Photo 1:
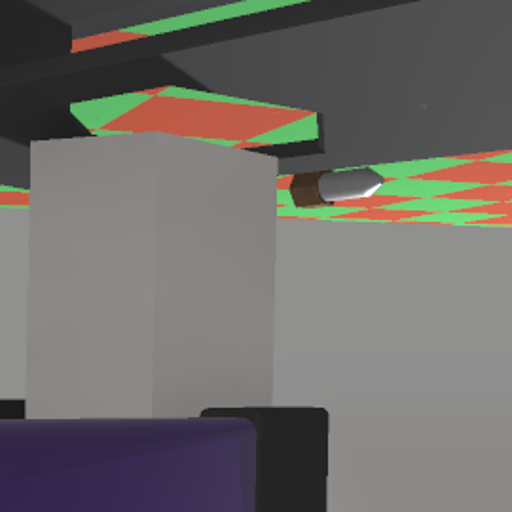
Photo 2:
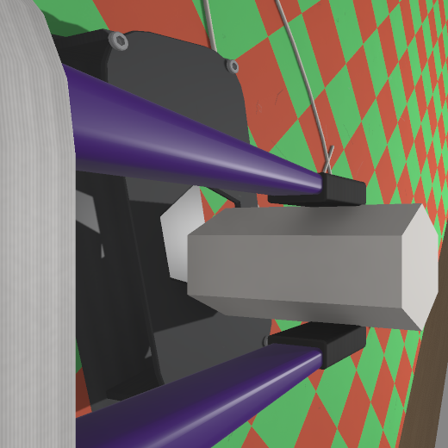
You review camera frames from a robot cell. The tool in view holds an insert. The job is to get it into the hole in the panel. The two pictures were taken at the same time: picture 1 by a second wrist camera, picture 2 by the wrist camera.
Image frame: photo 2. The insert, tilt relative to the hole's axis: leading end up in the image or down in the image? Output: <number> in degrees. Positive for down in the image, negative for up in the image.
0
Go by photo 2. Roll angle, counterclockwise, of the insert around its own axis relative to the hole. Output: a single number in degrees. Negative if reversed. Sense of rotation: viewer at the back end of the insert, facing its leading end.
-11
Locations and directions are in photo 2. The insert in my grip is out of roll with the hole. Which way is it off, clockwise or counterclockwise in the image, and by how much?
Clockwise, by 11°.
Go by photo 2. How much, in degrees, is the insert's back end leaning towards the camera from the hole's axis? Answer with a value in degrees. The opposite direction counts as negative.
0
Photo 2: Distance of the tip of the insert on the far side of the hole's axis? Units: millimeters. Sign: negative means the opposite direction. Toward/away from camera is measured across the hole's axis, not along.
+5.8
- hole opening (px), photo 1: (195, 132)
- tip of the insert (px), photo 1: (156, 165)
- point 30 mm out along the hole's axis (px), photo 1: (191, 335)
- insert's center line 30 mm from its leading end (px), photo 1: (152, 356)
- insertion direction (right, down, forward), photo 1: [0.02, -1.00, -0.01]
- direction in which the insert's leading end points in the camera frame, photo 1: [0.02, -1.00, -0.01]
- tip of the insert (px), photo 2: (225, 261)
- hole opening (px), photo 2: (208, 236)
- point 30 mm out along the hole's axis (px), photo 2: (275, 237)
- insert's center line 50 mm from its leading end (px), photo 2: (341, 264)
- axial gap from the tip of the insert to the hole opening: 3.1 mm
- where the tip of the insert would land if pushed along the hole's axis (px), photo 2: (219, 261)
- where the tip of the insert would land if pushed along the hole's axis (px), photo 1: (156, 145)
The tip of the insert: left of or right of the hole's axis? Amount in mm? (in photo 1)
left, 5.8 mm
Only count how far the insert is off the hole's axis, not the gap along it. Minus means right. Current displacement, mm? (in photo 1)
5.8 mm
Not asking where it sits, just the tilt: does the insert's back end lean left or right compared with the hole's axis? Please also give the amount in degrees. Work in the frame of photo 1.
0°
